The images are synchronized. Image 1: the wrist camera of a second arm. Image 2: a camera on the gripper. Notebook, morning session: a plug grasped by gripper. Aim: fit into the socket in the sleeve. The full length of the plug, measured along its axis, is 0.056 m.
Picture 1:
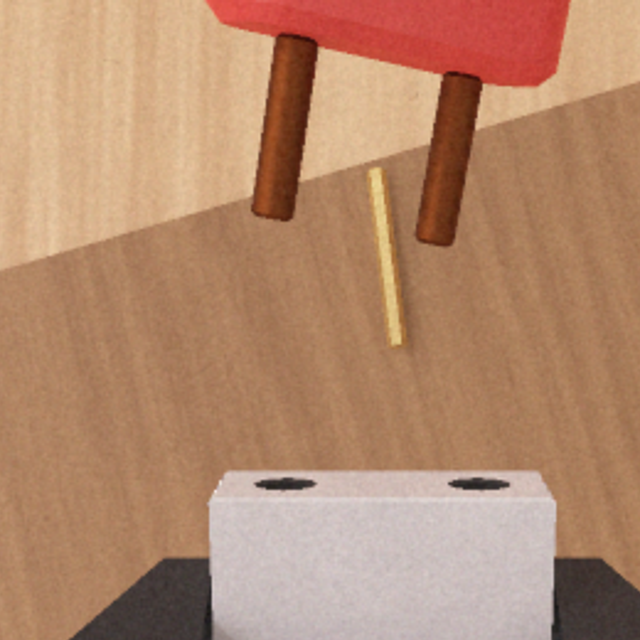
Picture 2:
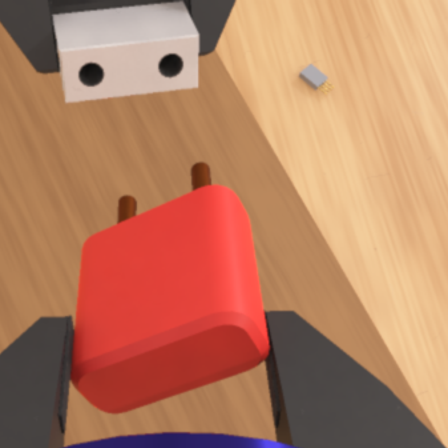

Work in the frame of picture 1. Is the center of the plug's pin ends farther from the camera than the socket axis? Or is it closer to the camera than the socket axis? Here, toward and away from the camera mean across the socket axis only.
farther
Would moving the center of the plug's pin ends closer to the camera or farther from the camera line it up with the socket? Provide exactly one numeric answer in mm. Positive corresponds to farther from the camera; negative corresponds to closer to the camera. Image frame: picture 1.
-16.7
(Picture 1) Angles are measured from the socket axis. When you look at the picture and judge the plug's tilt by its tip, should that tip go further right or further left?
The tip should go further right.
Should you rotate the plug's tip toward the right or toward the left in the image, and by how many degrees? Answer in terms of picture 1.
Toward the right, 10°
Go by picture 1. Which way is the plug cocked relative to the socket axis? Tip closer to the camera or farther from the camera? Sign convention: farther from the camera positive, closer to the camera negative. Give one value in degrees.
1
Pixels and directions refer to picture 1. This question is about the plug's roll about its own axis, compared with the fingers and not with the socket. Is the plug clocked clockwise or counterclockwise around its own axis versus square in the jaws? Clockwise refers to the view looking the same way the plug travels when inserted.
counterclockwise
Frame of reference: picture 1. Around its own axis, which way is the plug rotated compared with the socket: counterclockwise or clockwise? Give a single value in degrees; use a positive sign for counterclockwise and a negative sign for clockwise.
26
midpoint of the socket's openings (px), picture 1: [382, 484]
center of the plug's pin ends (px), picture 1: [354, 232]
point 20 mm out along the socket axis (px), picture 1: [382, 274]
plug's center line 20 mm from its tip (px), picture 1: [387, 29]
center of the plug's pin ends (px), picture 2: [163, 185]
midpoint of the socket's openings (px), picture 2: [131, 70]
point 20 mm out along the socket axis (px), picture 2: [145, 114]
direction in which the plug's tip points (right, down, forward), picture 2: [-0.01, -0.72, 0.69]
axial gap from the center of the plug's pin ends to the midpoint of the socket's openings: 23.5 mm
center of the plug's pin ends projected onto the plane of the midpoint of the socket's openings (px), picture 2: [145, 130]
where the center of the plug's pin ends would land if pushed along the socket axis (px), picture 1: [356, 453]
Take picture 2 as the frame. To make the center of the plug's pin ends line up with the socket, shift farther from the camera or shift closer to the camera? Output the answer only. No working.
closer
